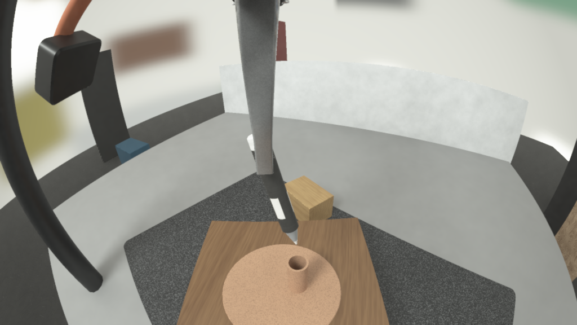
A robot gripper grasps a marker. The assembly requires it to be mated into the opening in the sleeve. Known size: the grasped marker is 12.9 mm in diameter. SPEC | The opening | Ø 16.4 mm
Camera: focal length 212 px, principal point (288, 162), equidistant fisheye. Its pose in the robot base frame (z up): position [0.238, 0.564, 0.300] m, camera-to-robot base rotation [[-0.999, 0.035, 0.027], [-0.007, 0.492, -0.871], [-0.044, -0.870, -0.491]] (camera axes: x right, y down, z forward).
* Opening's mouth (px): (297, 262)
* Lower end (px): (296, 243)
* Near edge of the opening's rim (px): (297, 269)
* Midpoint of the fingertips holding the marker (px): (264, 156)
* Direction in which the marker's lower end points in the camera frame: [0.28, 0.89, 0.35]
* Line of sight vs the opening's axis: 34 deg
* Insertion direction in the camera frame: [0.04, 0.87, 0.49]
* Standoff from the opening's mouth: 35 mm
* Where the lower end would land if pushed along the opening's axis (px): (297, 267)
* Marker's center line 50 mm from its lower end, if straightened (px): (294, 194)
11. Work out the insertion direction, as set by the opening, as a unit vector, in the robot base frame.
[0.00, 0.00, -1.00]
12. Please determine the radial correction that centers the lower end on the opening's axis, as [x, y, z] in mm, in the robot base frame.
[-0.4, -5.1, 0.0]
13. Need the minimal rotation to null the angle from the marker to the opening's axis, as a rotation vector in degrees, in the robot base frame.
[-8, -14, 0]
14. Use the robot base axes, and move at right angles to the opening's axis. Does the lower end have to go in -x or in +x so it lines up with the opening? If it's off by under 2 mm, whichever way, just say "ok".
ok
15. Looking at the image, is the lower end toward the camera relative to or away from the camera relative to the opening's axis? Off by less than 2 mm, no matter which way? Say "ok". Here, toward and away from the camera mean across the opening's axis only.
Toward
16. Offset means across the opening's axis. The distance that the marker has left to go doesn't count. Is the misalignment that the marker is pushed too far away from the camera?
No
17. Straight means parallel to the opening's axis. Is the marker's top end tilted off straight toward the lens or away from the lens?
Away from the lens, 8 degrees.
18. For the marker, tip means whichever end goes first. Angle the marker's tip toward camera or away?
away
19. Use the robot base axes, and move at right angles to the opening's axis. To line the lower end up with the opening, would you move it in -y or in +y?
-y
